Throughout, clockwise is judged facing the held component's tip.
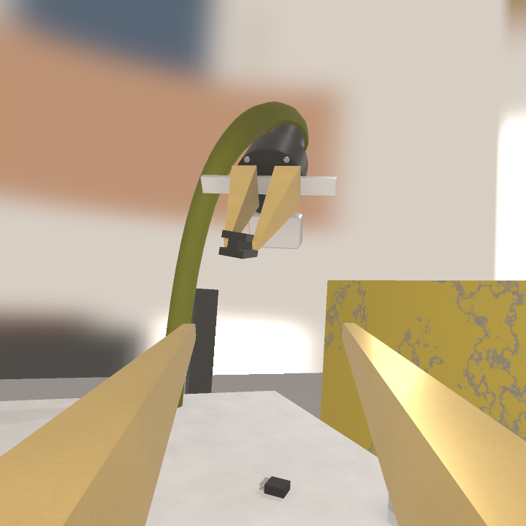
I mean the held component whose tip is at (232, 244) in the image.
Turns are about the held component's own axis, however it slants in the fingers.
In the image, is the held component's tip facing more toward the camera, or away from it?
toward
